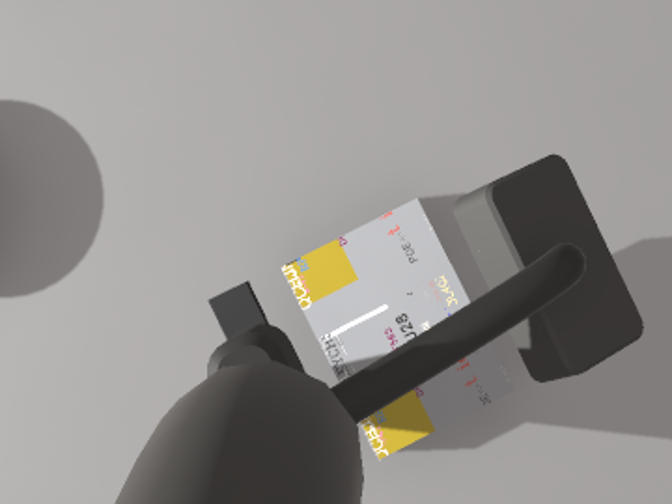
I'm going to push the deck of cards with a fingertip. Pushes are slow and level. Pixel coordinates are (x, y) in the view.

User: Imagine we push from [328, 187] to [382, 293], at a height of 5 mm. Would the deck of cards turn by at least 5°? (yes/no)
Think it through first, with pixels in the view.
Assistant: In the view, it goes mostly down.
The center of mass is at [398, 326].
The push's line passes through the center of mass.
Pushing down, through the center of mass, slides it with almost no turn.
Answer: no
